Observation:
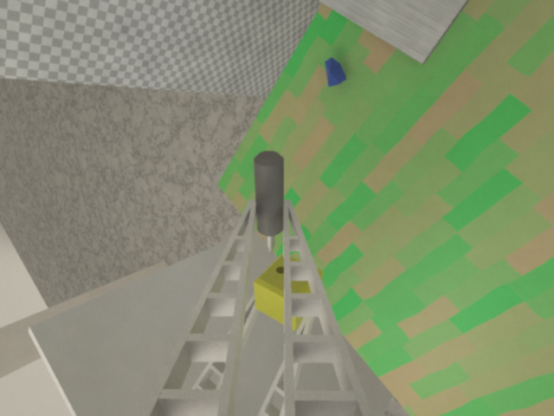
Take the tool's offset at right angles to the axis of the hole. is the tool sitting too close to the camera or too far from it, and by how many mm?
too far from the camera, 3.5 mm
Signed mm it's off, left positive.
5.1 mm
